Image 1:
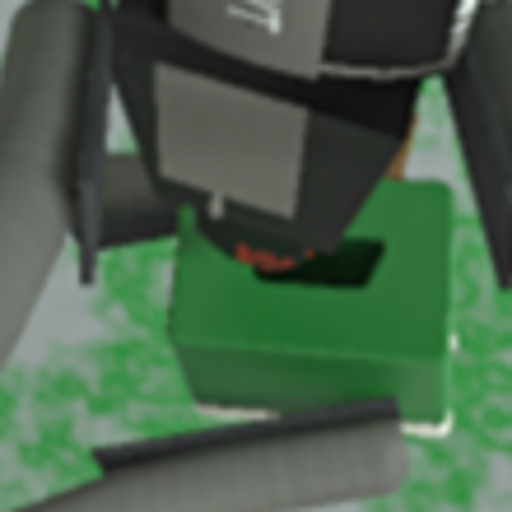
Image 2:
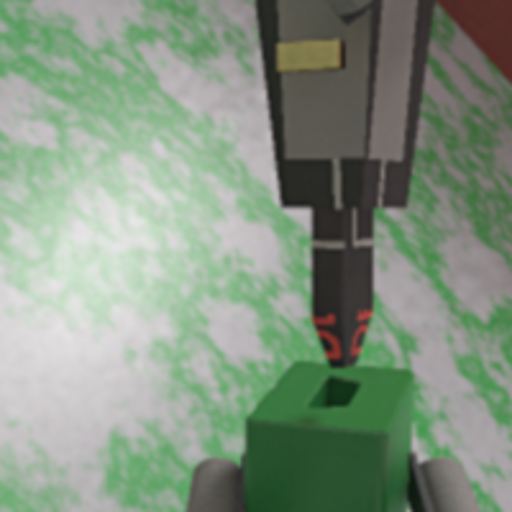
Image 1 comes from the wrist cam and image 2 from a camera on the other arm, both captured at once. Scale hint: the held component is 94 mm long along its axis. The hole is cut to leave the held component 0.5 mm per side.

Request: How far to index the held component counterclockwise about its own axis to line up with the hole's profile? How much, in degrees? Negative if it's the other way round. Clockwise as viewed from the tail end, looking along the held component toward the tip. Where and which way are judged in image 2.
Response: 12
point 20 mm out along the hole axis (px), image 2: (338, 243)
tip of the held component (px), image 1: (249, 256)
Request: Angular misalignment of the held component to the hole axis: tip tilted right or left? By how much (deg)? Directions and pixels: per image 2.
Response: 1° right
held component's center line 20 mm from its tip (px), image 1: (260, 168)
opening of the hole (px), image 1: (311, 259)
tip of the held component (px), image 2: (344, 365)
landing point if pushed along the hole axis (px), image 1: (254, 276)
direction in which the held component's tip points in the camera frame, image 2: [0.00, 0.99, 0.10]
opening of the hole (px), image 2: (335, 392)
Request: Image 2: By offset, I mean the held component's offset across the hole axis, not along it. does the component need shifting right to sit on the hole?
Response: no
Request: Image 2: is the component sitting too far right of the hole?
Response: yes
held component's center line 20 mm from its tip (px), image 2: (346, 206)
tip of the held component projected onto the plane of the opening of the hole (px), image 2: (343, 406)
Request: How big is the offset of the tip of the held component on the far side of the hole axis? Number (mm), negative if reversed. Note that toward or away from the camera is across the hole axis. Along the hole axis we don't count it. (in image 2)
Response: -5.6
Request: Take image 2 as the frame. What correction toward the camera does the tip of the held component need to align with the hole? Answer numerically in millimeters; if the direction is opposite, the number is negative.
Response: -5.6
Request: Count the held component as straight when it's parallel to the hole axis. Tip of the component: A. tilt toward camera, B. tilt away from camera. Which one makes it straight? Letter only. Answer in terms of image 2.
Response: B
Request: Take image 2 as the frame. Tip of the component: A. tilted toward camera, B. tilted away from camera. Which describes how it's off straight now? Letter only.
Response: A
